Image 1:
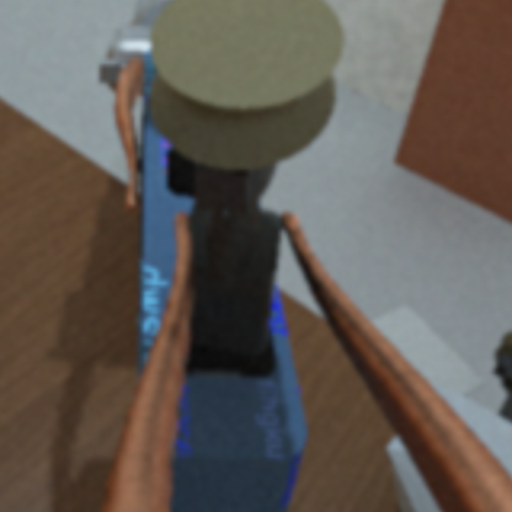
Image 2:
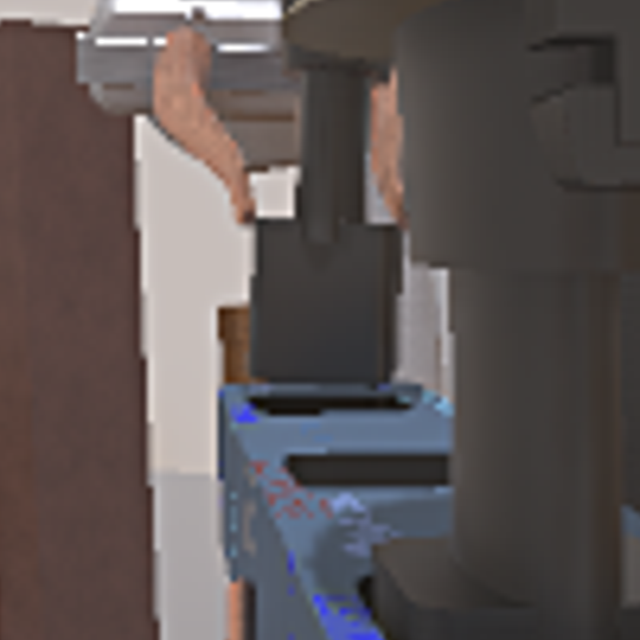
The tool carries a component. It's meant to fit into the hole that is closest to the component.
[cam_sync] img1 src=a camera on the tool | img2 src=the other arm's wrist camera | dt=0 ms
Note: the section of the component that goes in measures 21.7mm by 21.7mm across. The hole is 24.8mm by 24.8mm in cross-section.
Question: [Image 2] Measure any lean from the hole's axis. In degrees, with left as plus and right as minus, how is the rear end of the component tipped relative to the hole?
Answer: -3°
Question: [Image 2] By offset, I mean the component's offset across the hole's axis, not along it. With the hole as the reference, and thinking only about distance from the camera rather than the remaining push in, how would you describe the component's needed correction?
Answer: Further from the camera
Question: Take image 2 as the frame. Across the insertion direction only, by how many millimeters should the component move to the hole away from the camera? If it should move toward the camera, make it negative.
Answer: +1.8 mm
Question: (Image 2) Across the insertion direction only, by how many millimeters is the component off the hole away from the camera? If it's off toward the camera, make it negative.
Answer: -1.8 mm
